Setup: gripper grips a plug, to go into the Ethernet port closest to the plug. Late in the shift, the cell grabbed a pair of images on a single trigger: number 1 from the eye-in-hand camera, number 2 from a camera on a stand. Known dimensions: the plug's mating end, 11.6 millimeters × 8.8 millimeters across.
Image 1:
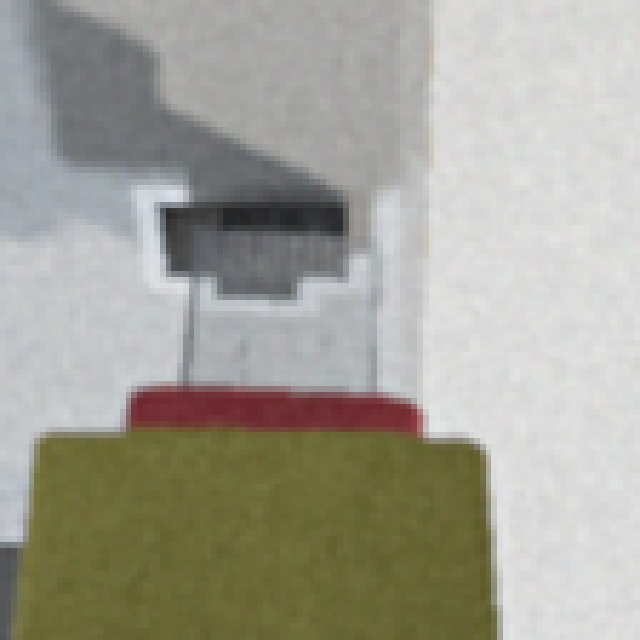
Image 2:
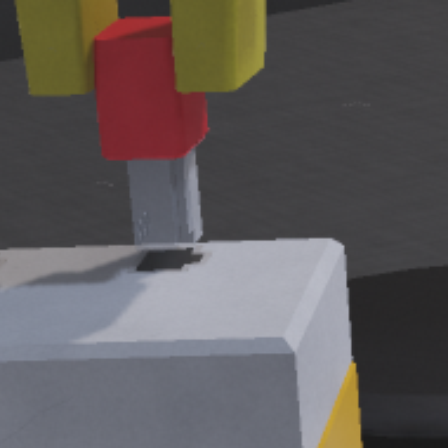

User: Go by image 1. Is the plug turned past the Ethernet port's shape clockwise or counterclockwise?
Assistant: clockwise
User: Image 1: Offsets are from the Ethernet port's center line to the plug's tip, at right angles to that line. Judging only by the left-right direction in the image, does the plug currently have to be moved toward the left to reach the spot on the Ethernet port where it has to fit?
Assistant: Yes
